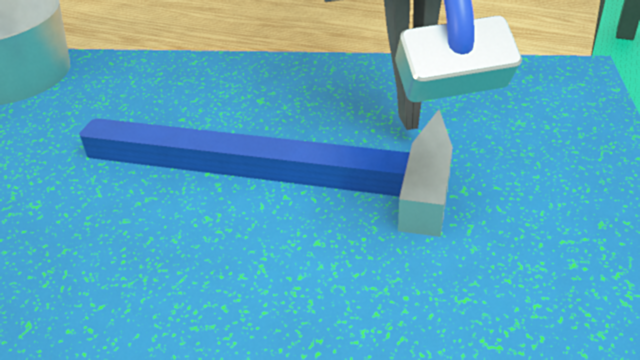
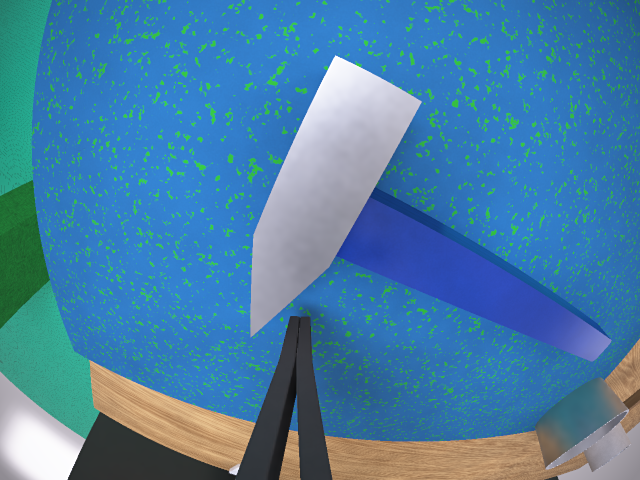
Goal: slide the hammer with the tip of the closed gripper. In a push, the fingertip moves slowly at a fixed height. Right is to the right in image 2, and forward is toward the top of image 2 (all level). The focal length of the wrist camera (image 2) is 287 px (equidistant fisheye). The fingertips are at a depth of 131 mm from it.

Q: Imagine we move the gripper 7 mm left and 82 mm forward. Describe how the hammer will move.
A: It slides, and turns clockwise by about 45° (seen from above).

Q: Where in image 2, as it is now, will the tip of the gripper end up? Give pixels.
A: (272, 154)

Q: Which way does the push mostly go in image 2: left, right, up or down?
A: up

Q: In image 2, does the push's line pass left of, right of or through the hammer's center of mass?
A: Left of it

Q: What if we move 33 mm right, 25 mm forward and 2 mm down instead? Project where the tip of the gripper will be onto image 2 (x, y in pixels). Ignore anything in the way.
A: (375, 288)

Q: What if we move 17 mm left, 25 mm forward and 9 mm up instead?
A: (253, 303)

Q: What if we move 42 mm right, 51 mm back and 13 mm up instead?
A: (377, 408)

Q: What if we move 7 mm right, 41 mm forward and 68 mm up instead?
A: (305, 420)

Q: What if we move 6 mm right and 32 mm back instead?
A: (315, 373)
